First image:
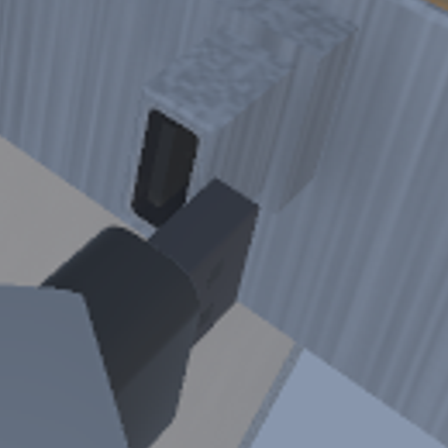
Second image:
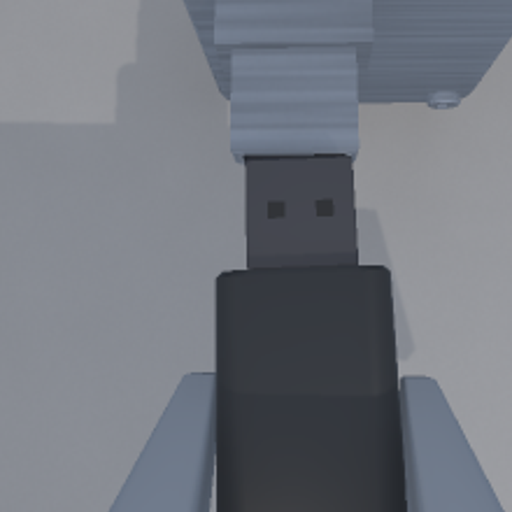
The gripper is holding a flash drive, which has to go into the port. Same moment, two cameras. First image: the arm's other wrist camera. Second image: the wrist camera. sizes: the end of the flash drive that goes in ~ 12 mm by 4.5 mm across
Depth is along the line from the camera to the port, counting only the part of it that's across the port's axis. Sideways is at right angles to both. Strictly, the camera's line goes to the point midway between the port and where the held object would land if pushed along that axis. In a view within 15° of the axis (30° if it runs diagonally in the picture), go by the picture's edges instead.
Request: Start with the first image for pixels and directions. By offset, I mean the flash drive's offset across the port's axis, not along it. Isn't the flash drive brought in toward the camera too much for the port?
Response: Yes

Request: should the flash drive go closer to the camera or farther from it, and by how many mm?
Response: farther from the camera, 2.7 mm

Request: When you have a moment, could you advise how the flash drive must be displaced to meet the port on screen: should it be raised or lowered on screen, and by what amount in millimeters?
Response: Raised, 7.5 mm

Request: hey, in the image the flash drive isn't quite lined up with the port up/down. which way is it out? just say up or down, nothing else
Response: down

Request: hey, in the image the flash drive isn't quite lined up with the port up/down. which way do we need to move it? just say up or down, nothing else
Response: up
